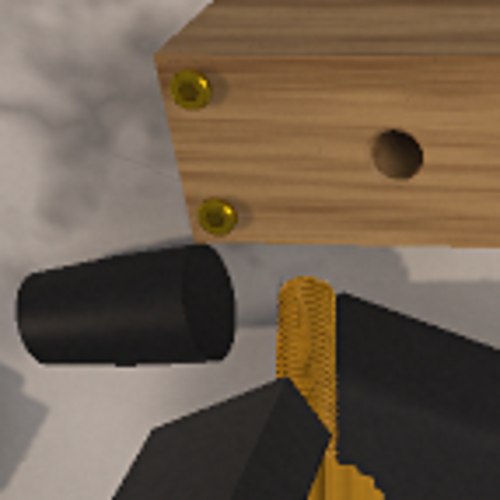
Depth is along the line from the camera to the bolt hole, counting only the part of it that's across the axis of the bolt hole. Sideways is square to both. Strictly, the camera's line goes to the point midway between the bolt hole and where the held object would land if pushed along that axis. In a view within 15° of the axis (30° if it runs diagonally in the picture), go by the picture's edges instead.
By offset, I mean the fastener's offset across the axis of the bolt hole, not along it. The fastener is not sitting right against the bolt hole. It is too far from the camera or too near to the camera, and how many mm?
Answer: Too far from the camera, by 2.5 mm.
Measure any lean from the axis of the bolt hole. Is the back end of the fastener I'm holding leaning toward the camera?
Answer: No.
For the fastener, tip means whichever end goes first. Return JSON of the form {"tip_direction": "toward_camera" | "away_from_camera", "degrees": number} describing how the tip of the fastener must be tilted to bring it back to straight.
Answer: {"tip_direction": "away_from_camera", "degrees": 7.8}
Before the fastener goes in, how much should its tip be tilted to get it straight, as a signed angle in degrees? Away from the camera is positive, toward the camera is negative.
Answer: +7.8°
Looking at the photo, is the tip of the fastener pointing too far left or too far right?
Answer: It's pointing too far left.
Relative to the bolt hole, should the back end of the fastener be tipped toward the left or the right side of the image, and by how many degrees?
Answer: Toward the left side, 19.2 degrees
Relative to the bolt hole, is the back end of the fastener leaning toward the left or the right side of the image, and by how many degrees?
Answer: Toward the right side, 19.2 degrees
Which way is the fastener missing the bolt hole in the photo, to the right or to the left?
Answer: It's missing it to the left.
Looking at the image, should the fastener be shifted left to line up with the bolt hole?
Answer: No
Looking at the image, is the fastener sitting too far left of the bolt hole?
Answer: Yes
